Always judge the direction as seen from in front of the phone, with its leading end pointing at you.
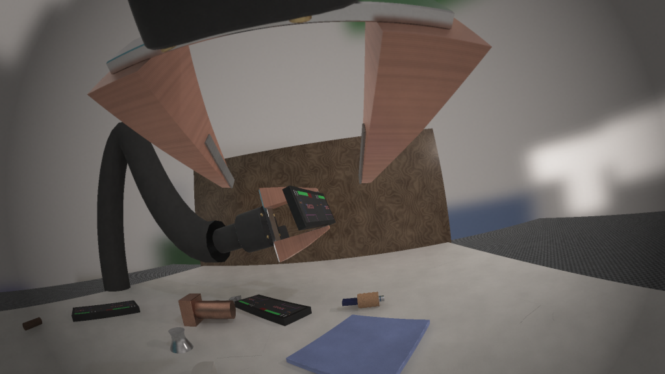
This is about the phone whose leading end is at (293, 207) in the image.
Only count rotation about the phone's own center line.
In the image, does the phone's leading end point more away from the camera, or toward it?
Toward
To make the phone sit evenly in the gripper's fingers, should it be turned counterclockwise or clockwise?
Clockwise
